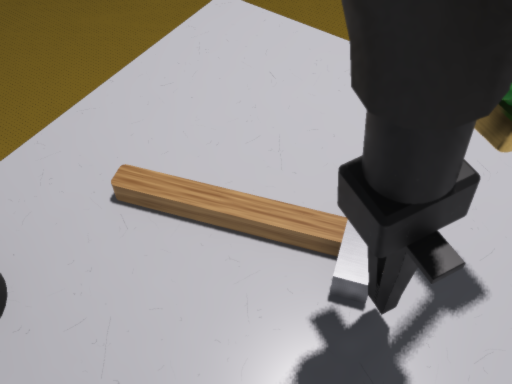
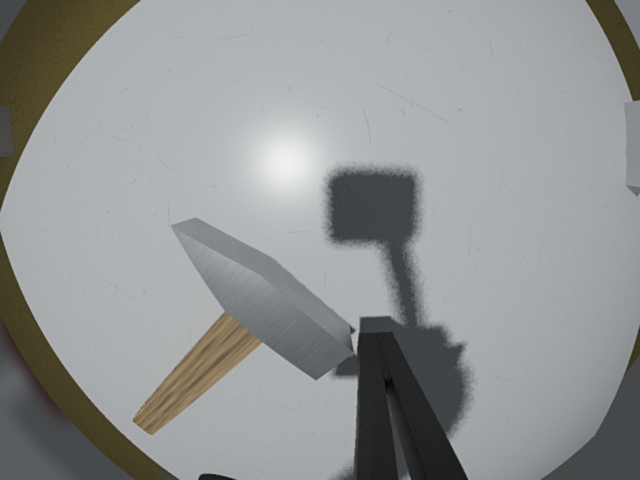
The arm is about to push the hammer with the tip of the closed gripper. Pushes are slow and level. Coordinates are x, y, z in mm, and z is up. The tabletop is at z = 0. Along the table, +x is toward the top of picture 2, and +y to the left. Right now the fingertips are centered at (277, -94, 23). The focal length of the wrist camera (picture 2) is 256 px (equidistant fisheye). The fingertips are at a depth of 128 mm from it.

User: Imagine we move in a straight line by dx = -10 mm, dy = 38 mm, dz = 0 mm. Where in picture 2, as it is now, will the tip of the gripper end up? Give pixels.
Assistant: (303, 355)

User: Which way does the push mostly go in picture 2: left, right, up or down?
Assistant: left

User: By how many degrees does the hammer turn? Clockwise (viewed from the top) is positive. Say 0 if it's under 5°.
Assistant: 19
